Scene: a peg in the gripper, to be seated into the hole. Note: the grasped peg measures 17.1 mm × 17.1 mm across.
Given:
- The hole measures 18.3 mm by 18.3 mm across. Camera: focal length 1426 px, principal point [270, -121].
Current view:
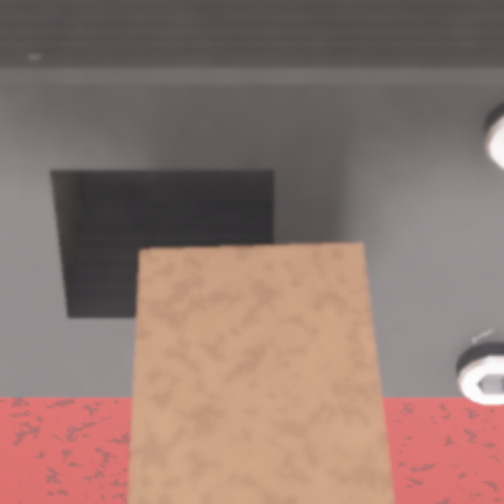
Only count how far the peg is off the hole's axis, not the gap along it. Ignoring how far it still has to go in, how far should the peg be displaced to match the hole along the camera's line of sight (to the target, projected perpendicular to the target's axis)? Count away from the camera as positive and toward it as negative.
+1 mm
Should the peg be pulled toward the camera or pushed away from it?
pushed
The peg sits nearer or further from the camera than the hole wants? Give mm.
Nearer, 1 mm.
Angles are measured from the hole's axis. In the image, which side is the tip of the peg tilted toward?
Left
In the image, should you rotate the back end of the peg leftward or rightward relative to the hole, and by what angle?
Leftward, 2.2°
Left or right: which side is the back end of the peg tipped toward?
Right
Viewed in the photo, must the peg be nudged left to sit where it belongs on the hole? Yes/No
Yes
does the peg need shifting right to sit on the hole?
no
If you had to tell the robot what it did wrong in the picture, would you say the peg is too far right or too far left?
I'd say it's too far right.
